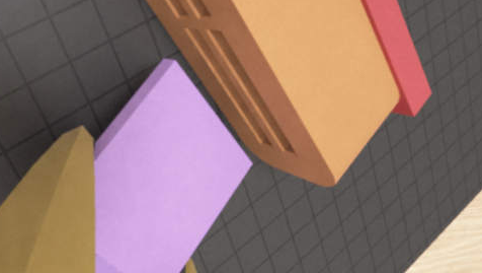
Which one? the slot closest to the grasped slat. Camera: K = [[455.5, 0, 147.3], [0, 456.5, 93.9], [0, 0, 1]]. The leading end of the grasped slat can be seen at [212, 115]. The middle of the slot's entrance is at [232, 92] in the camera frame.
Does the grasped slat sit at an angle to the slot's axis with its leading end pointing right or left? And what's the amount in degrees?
Left, 6 degrees
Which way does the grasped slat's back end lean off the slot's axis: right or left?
Right
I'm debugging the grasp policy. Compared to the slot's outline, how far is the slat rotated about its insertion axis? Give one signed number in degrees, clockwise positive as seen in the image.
5°
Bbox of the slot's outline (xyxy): [186, 29, 272, 147]
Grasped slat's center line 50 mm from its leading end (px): [118, 242]
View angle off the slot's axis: 67 degrees
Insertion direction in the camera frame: [0.68, -0.69, 0.26]
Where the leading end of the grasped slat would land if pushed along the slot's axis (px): [233, 91]
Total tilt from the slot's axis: 6 degrees
